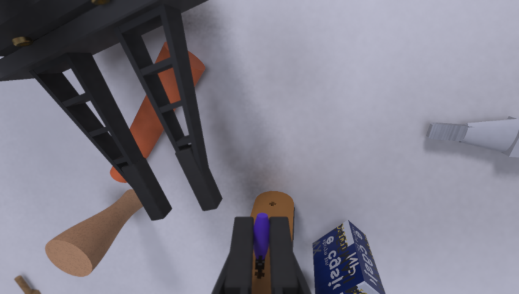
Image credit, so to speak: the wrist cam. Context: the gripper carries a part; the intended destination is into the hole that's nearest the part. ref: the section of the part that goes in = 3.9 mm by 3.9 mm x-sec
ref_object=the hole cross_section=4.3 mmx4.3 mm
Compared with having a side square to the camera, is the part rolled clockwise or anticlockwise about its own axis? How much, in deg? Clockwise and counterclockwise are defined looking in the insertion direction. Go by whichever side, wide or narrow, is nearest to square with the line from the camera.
Unclear from this view: somewhere between 1 degree clockwise and 28 degrees anticlockwise. A closer look or another angle would help.

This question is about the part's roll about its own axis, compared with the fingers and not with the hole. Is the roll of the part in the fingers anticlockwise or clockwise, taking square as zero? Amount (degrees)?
Hard to tell from this view: probably between 3 degrees clockwise and 26 degrees anticlockwise. I'd look again from closer, or from another side.

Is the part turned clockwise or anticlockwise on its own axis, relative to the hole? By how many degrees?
Hard to tell from this view: somewhere between 16 degrees clockwise and 13 degrees anticlockwise. I'd look again from closer, or from another side.

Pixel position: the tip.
[259, 268]

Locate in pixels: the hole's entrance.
[259, 274]

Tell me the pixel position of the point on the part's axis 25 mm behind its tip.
[262, 222]

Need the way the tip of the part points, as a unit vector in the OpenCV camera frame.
[-0.04, 0.90, 0.44]

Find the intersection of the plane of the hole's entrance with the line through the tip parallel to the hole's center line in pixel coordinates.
[259, 274]
